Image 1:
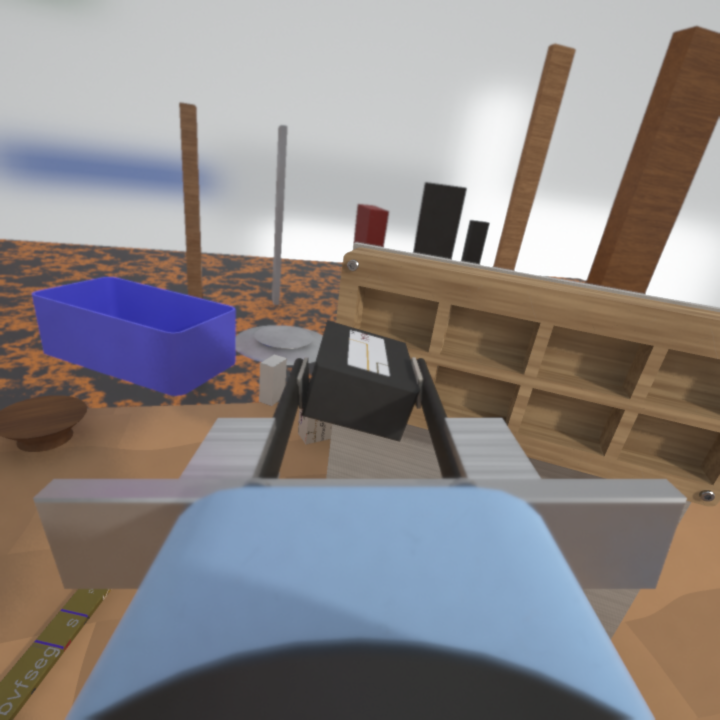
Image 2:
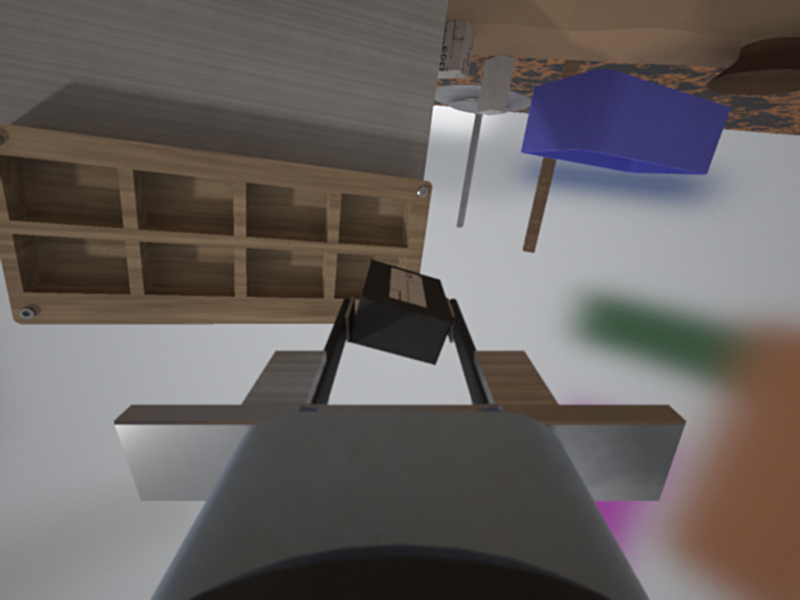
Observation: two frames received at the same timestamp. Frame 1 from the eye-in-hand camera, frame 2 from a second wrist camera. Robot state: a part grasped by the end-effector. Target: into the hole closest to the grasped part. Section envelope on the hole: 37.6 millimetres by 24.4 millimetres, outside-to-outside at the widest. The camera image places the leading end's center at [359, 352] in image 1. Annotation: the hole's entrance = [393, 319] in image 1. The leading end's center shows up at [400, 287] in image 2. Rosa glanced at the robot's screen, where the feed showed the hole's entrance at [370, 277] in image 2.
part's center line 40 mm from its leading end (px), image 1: [359, 396]
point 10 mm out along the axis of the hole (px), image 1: [388, 325]
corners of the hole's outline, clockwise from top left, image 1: [358, 285], [439, 302], [428, 352], [352, 334]
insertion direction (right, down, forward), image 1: [0.30, -0.36, 0.88]
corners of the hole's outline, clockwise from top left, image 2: [337, 253], [406, 257], [401, 300], [333, 298]
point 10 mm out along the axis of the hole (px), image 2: [375, 283]
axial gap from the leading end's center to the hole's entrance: 34 mm
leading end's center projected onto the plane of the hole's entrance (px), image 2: [381, 269]
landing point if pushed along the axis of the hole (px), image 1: [381, 327]
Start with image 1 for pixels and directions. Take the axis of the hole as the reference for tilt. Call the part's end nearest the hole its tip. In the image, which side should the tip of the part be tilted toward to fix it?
Right
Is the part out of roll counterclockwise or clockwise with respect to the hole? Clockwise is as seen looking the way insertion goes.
clockwise
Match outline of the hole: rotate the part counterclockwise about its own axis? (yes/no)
yes
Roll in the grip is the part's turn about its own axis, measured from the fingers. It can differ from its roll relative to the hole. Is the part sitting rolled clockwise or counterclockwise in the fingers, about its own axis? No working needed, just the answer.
clockwise
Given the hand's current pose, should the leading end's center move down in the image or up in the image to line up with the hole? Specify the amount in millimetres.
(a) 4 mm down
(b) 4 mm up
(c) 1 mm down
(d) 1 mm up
b
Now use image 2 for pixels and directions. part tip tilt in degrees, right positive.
17
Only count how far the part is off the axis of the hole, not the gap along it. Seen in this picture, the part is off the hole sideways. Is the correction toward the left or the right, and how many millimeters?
Toward the left, 6 mm
